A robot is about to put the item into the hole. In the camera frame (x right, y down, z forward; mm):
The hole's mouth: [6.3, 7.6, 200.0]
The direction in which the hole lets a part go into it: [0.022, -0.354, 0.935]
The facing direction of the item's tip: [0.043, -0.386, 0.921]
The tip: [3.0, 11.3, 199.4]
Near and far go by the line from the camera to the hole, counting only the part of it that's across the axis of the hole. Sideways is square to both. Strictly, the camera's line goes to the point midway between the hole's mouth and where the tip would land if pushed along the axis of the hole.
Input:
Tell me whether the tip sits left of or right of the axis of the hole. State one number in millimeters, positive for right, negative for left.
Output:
-3.2

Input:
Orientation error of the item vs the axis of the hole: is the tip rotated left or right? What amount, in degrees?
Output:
right, 1°

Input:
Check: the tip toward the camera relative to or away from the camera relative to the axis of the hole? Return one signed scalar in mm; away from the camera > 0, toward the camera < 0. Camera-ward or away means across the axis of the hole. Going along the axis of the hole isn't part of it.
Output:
3.3

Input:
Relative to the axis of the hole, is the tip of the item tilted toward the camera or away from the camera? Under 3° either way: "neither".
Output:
neither
